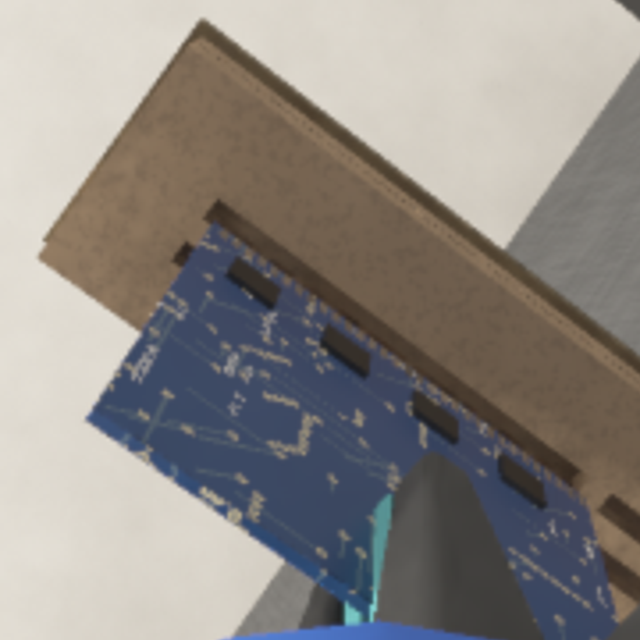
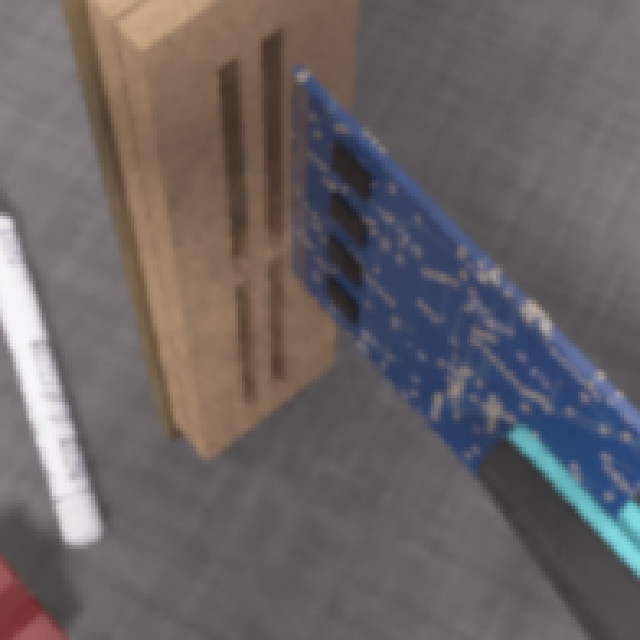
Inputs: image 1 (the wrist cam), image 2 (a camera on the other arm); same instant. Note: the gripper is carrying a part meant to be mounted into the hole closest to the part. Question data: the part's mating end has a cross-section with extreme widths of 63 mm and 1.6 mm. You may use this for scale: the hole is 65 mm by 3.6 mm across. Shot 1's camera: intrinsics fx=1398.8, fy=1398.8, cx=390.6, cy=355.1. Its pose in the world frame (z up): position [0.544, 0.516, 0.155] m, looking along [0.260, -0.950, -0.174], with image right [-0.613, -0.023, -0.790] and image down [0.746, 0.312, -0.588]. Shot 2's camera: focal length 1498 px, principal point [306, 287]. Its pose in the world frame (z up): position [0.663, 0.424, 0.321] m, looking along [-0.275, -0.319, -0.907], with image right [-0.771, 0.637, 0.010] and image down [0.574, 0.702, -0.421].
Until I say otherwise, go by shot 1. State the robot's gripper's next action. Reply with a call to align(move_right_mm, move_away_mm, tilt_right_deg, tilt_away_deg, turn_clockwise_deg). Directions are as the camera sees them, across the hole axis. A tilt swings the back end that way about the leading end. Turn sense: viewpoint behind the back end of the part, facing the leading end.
align(-0.1, -0.5, 0, 0, 0)
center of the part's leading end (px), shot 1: [401, 368]
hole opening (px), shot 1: [402, 351]
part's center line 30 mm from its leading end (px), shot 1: [397, 452]
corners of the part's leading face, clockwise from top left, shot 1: [220, 226], [579, 493], [572, 501], [213, 235]
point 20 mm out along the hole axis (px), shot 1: [399, 401]
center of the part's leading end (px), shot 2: [294, 181]
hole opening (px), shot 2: [273, 154]
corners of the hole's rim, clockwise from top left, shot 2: [261, 39], [281, 25], [283, 242], [267, 254]
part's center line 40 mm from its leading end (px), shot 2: [470, 370]
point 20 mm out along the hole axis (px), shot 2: [358, 244]
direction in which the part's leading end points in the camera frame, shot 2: [-0.64, -0.70, 0.32]
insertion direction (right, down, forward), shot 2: [-0.64, -0.70, 0.32]
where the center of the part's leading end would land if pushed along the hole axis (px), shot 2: [271, 157]
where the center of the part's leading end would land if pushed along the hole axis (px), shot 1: [402, 355]
